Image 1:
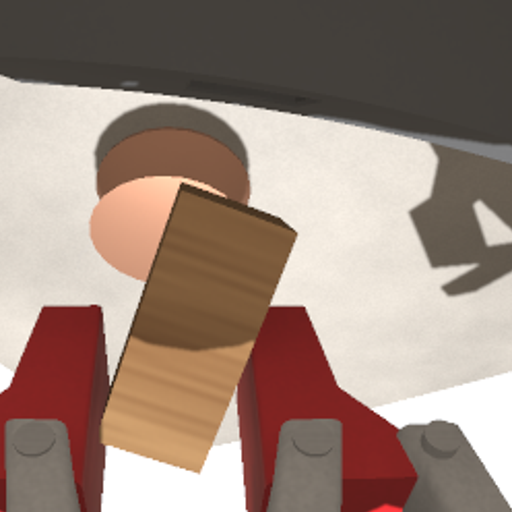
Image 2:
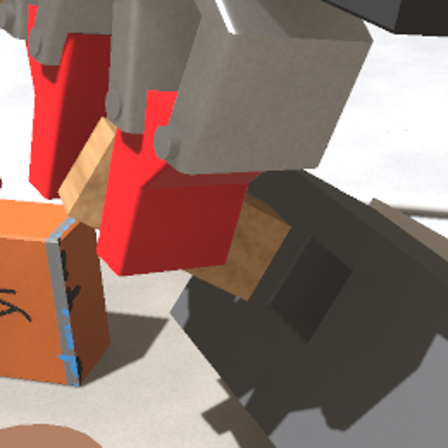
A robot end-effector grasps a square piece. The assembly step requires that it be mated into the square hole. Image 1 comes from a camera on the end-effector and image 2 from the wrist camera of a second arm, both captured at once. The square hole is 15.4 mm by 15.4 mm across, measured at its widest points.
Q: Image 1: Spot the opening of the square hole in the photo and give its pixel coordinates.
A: [248, 94]
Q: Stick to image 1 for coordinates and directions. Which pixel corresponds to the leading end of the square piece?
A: [235, 205]
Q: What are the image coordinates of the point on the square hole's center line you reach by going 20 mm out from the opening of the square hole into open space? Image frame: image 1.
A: [227, 241]
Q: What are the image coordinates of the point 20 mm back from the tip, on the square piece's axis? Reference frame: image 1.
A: [183, 343]
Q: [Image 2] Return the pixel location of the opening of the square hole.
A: [308, 287]
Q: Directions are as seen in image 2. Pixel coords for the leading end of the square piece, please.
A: [257, 250]
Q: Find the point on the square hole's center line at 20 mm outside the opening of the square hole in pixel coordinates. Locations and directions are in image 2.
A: [227, 251]
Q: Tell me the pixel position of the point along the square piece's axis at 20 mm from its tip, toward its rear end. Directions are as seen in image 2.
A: [160, 201]
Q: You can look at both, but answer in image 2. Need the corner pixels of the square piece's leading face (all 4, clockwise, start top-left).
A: [265, 203], [291, 227], [247, 301], [225, 271]
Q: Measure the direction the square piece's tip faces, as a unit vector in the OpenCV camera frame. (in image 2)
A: [0.78, 0.45, 0.42]
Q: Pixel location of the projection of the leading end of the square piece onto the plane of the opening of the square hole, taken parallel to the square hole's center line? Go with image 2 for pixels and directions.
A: [314, 277]
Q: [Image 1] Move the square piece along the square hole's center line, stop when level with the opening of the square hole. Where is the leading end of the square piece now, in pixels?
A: [251, 92]
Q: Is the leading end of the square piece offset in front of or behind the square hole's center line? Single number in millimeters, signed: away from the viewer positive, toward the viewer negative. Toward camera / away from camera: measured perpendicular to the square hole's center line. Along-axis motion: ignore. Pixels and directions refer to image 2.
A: -0.6
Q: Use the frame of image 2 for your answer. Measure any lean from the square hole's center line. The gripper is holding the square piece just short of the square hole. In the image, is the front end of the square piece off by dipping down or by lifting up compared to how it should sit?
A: down
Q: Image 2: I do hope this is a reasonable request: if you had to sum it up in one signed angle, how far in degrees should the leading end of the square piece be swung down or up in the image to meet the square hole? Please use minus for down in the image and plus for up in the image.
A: +2°
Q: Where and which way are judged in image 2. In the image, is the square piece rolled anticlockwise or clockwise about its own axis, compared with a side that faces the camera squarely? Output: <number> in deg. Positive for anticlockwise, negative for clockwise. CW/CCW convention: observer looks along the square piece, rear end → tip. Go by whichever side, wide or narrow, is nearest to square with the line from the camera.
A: -9
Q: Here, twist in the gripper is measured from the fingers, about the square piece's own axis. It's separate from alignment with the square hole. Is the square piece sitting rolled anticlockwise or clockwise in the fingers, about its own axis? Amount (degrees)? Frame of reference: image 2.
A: 0°
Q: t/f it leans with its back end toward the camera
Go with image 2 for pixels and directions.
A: false
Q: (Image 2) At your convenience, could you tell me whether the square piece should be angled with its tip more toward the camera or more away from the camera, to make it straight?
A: Away
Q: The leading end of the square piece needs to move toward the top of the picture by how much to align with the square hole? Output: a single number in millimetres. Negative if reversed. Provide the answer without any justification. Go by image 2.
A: -2.3
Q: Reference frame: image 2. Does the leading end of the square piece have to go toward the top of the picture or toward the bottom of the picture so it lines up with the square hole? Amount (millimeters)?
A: 2.3 mm down
